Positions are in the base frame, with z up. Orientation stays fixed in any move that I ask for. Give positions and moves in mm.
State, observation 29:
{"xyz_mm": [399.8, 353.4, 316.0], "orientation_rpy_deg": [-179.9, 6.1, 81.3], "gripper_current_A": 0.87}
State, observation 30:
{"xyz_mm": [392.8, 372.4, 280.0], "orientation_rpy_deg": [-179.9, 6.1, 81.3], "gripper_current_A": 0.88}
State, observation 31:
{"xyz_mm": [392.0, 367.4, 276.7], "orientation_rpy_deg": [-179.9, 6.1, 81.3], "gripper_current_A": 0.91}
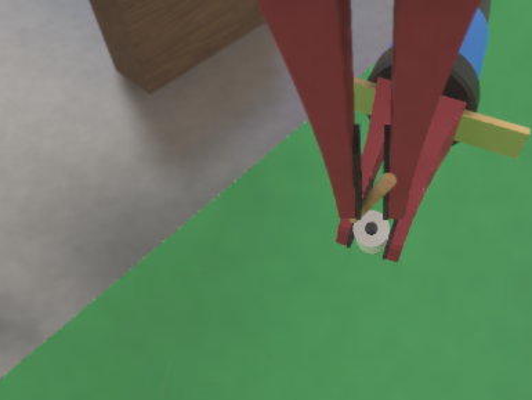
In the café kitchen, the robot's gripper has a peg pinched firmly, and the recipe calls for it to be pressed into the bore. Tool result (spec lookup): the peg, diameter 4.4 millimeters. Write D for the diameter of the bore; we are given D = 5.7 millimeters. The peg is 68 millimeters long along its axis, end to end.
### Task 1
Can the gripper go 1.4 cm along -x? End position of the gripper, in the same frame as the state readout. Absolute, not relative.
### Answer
[378.0, 367.4, 276.7]
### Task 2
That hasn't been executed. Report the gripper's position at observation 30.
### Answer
[392.8, 372.4, 280.0]
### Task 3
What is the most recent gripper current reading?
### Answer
0.91 A
